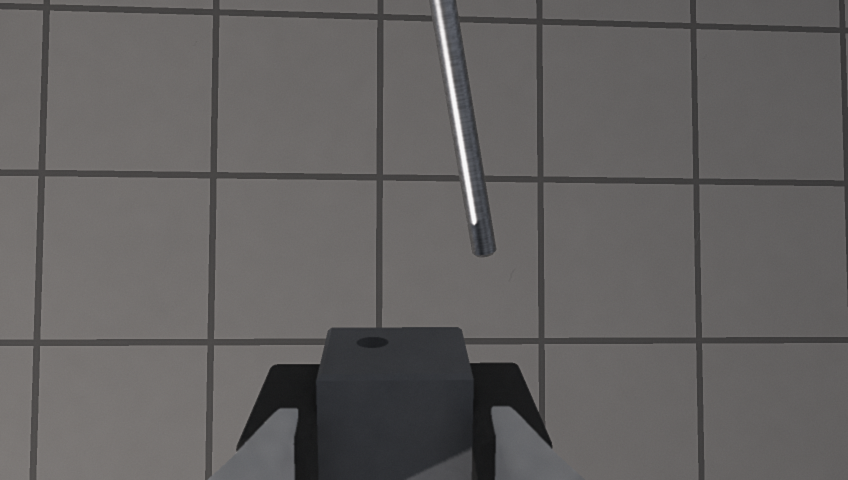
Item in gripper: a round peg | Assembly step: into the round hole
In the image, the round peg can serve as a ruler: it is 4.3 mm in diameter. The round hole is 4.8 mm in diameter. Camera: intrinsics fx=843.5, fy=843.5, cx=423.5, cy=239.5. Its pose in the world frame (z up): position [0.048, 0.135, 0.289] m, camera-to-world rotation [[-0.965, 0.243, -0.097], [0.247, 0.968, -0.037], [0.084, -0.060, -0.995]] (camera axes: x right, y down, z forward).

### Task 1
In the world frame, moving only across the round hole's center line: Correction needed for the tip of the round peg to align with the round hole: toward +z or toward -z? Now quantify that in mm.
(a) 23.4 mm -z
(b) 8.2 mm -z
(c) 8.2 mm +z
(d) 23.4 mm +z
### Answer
d

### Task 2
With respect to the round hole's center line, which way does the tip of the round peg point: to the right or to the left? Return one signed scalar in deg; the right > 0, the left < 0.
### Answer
10.5

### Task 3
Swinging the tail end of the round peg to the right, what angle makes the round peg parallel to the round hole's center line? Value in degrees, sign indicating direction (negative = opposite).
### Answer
10.5

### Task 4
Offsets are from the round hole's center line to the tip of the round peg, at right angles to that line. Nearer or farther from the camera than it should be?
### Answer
farther

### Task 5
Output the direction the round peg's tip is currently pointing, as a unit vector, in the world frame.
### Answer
[0.03, 0.95, -0.33]

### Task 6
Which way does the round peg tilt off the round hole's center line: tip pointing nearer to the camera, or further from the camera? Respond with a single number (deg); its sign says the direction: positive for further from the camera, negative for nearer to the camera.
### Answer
3.8

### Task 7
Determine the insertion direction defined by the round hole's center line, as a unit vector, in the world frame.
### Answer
[0.22, 0.93, -0.29]

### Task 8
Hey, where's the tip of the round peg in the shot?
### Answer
(484, 254)

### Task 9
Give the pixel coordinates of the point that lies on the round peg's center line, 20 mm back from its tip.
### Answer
(466, 144)

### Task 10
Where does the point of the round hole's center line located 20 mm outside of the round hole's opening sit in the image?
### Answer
(371, 210)

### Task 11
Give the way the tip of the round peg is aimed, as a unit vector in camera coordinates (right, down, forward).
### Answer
[0.18, 0.94, 0.29]

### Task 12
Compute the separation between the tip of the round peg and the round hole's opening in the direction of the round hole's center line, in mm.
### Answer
7.0

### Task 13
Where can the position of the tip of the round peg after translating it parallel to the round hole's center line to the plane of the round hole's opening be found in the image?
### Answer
(484, 292)
